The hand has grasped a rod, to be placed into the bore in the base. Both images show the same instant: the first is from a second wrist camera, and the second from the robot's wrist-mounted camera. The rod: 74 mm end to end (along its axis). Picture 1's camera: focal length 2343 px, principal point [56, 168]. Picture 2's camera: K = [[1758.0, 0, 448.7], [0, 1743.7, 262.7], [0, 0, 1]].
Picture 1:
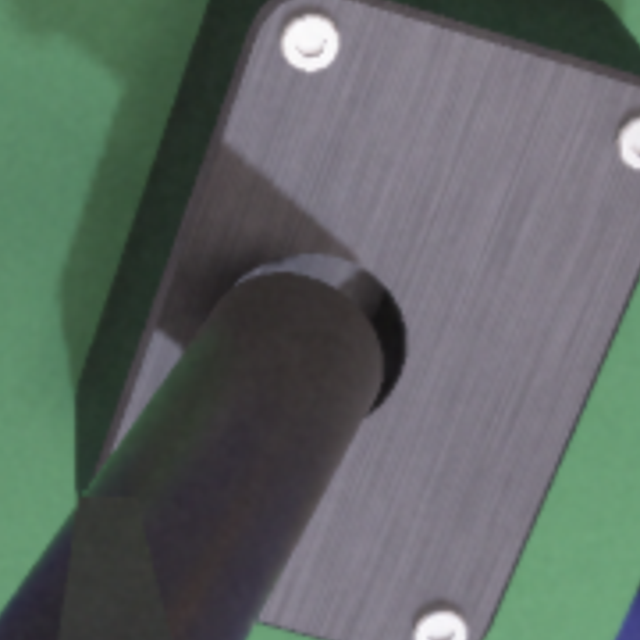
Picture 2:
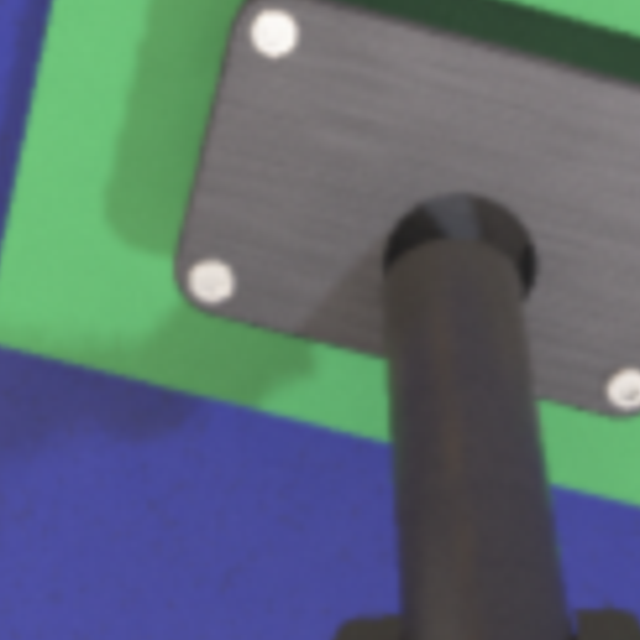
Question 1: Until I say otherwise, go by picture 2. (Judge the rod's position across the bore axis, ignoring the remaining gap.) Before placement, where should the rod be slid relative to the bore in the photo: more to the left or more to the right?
It should be slid more to the right.
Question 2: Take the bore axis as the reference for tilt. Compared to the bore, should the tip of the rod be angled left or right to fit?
Right.
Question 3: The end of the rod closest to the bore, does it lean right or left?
It leans left.
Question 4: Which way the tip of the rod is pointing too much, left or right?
It points too much to the left.
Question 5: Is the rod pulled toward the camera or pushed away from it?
pushed
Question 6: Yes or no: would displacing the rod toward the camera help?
Yes
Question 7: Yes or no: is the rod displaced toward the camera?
No
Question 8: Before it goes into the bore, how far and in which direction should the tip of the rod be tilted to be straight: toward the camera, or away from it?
21° away from the camera
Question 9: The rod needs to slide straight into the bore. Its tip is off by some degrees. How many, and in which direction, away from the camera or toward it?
21 degrees, toward the camera.
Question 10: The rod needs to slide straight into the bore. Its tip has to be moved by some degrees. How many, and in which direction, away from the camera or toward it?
21 degrees, away from the camera.
